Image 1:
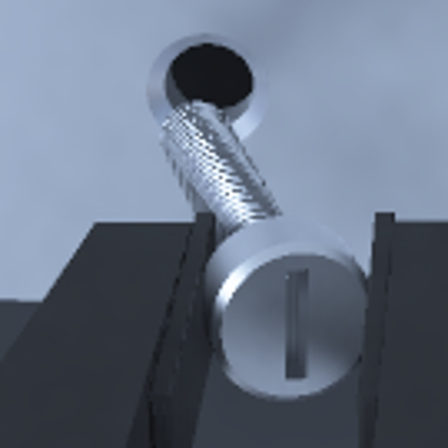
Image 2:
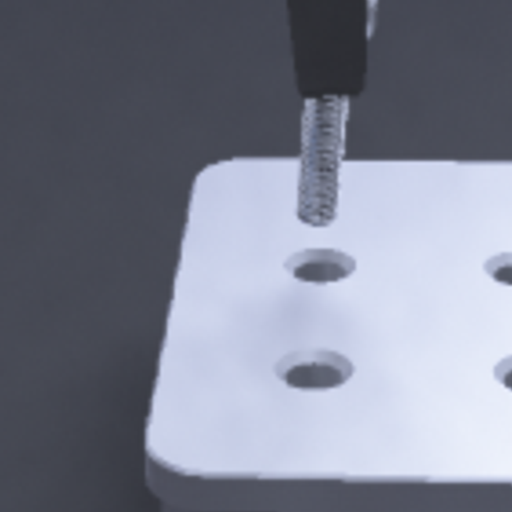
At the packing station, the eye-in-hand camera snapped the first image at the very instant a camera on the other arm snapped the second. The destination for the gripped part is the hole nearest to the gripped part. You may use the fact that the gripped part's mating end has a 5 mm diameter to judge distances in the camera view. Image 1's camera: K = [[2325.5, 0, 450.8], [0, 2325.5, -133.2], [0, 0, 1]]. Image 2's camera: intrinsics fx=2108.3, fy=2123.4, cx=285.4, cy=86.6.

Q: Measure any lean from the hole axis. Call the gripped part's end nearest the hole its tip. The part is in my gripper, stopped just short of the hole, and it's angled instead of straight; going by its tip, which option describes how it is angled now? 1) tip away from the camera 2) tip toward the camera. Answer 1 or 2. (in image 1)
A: 1
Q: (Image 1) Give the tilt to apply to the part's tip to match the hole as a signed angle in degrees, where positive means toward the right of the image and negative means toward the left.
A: +14.5°
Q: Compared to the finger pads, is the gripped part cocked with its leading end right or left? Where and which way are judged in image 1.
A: left
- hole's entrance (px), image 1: [207, 91]
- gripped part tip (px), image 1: [194, 133]
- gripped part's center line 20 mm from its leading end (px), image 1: [248, 235]
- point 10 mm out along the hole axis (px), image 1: [190, 145]
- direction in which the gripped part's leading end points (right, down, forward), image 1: [-0.27, -0.20, 0.94]
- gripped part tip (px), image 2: [316, 214]
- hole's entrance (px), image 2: [320, 265]
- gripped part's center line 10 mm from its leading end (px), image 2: [321, 152]
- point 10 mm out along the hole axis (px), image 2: [320, 190]
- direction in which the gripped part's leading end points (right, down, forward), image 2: [-0.05, 0.77, 0.64]
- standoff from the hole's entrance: 7 mm
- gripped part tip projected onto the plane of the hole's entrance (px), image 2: [316, 264]
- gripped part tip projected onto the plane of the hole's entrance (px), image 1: [206, 98]
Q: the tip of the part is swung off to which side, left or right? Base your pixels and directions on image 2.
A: left
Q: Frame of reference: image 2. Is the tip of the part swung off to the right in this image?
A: No.
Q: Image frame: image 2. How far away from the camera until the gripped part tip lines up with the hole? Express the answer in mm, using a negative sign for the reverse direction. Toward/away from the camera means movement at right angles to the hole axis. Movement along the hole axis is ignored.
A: 0
